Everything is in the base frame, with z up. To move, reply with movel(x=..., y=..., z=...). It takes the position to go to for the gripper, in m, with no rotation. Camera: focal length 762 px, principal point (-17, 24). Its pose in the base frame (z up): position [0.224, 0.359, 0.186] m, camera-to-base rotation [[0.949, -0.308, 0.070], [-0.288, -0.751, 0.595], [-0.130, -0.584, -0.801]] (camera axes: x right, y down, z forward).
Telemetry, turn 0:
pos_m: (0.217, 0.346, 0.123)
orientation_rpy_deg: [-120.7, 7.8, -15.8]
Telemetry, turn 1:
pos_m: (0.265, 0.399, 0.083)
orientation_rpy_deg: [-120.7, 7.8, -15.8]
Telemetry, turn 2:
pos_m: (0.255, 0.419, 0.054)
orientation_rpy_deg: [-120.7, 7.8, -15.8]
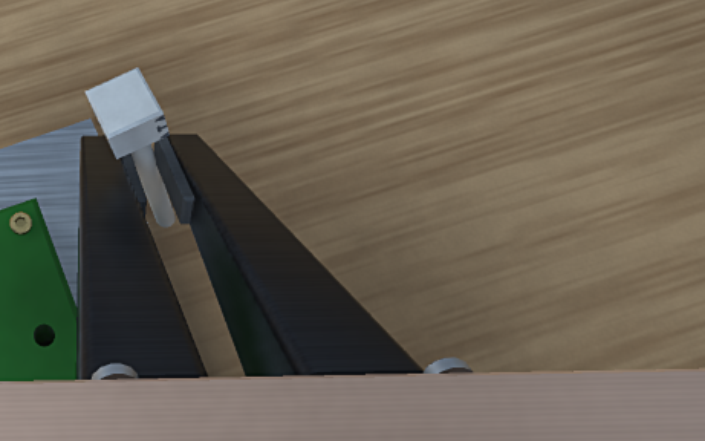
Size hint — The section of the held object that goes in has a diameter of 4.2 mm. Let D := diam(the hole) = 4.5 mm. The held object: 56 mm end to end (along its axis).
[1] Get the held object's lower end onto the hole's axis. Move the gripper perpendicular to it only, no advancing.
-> movel(x=0.222, y=0.405, z=0.054)
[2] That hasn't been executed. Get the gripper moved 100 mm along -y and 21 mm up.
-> movel(x=0.255, y=0.319, z=0.075)
